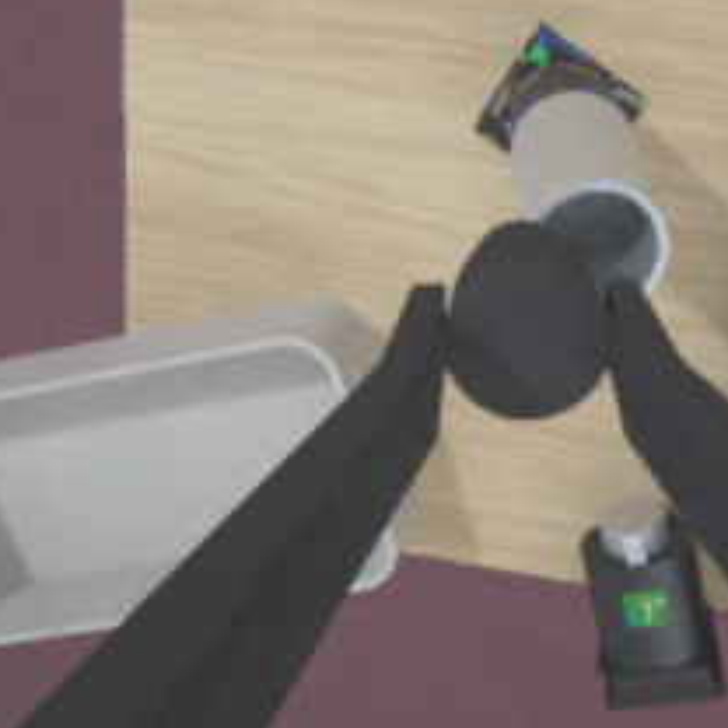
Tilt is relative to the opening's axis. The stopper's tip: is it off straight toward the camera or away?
Away, by 3°.

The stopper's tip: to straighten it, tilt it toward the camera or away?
Toward, by 3°.

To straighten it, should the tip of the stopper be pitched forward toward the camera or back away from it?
The tip should be pitched forward toward the camera.

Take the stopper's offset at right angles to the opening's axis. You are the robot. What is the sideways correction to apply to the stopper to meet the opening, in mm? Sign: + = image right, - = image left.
+15.2 mm

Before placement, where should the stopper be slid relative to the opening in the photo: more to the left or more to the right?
It should be slid more to the right.

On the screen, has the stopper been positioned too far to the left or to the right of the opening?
It has been positioned too far to the left.

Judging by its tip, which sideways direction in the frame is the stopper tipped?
Left

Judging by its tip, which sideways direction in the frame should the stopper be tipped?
Right
